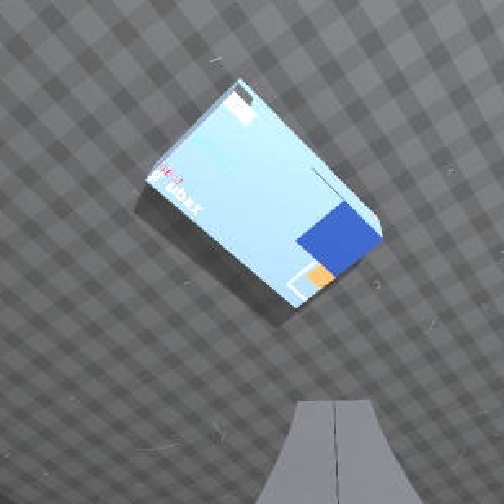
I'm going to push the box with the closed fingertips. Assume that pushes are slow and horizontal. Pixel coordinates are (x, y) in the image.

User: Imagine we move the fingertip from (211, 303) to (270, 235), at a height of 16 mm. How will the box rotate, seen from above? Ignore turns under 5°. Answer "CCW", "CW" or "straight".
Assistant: CCW
